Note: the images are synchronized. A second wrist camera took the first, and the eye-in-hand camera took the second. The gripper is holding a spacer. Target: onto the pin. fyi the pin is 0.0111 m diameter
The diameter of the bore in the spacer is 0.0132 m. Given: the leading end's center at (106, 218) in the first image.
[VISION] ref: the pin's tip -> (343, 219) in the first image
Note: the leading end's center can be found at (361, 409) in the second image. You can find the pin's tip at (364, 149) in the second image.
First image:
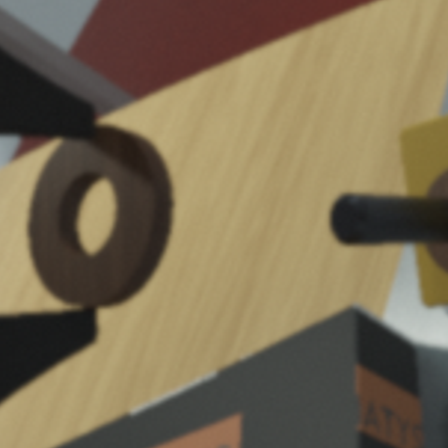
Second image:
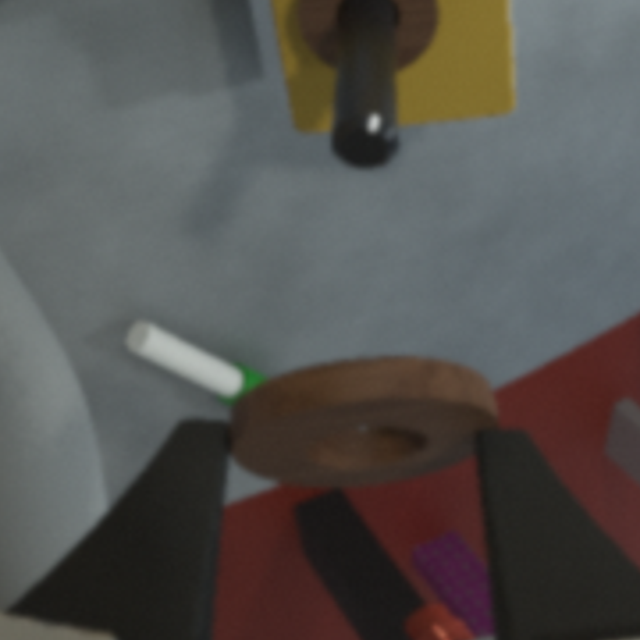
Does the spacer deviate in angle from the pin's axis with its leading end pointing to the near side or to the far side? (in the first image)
Far side
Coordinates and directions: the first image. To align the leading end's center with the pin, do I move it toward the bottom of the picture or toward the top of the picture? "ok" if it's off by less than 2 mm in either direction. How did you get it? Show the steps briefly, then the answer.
Leading end at (106, 218), pin at (343, 219)
Gap along the axis ≈ 53.0 mm
Pushed straight on, it lands at (336, 219)
Its miss has a component of 0.5 px toward the bottom of the picture
Scale that way ≈ 4.9 px/mm
Offset = 0.5 / 4.9 = 0.1 mm
Answer: ok
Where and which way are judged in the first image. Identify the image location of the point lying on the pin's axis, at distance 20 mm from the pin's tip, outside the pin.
(269, 218)
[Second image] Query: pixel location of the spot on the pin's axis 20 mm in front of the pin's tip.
(363, 231)
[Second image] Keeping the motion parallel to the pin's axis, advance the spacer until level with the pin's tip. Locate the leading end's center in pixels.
(364, 139)
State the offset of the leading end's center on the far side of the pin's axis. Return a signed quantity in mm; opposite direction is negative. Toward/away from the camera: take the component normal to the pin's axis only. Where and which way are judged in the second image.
-1.8
